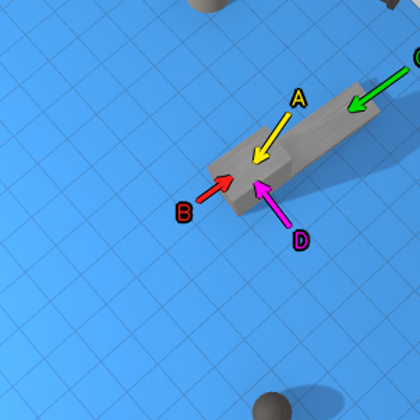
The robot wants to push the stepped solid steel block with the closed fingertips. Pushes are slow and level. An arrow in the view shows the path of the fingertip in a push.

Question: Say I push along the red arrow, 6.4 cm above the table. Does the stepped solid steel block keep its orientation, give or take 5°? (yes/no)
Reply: yes
